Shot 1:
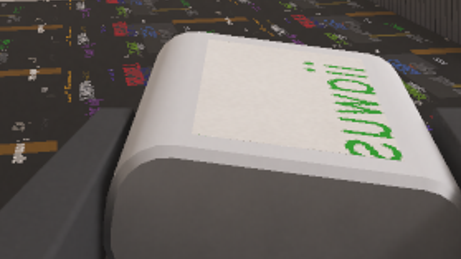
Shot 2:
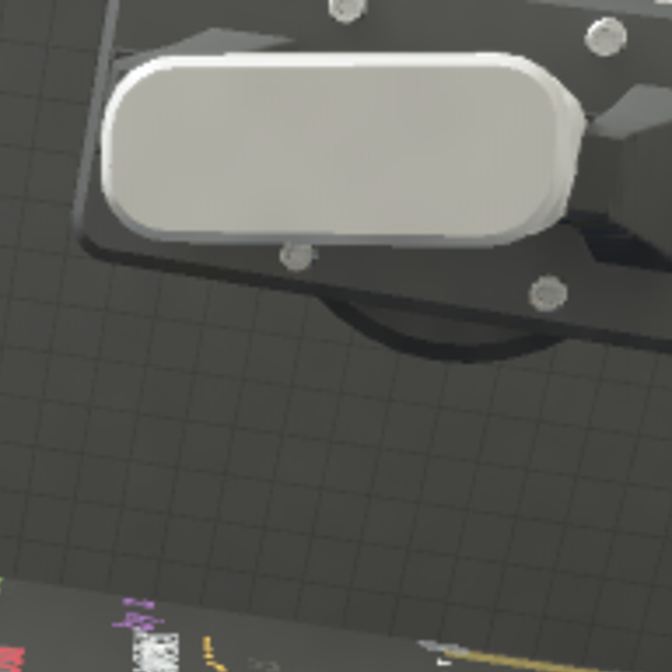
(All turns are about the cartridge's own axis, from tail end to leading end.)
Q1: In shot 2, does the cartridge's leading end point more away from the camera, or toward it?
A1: toward
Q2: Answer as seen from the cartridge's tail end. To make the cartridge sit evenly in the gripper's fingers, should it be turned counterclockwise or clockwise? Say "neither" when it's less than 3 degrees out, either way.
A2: counterclockwise
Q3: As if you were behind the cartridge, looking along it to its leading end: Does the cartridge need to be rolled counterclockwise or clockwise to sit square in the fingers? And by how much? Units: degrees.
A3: counterclockwise, 7.8 degrees
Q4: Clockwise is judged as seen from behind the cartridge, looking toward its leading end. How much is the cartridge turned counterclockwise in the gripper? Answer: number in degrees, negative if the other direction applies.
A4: -7.8
